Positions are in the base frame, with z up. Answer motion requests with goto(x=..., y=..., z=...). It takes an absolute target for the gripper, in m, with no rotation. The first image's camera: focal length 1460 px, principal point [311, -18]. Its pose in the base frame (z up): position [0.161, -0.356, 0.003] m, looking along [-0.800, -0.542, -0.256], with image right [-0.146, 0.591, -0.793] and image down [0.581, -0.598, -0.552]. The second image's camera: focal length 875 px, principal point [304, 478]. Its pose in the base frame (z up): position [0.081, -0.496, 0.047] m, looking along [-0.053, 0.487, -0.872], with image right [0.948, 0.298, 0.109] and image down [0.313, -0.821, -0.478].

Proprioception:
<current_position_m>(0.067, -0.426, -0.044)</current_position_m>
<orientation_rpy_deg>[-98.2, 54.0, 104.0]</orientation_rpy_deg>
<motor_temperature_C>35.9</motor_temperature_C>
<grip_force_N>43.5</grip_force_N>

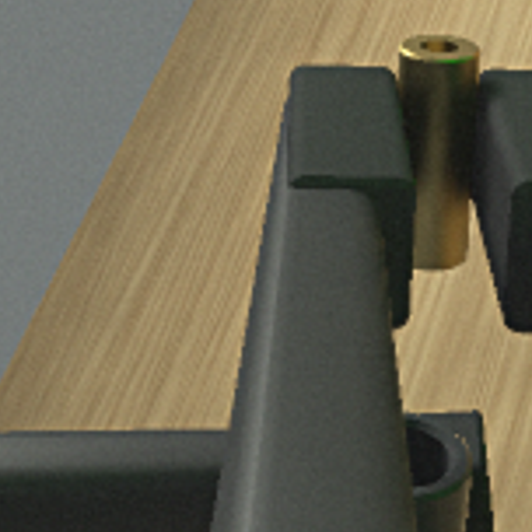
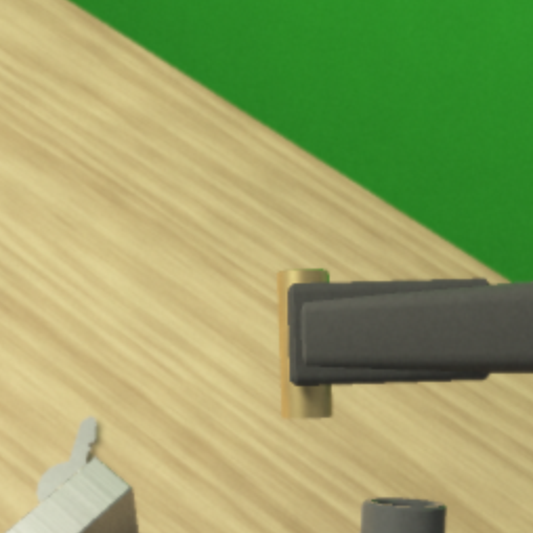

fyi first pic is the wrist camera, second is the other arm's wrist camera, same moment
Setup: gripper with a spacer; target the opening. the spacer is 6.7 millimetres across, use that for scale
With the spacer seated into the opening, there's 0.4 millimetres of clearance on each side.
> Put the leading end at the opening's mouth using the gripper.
goto(x=0.083, y=-0.432, z=-0.048)
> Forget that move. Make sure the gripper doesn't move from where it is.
goto(x=0.067, y=-0.426, z=-0.044)
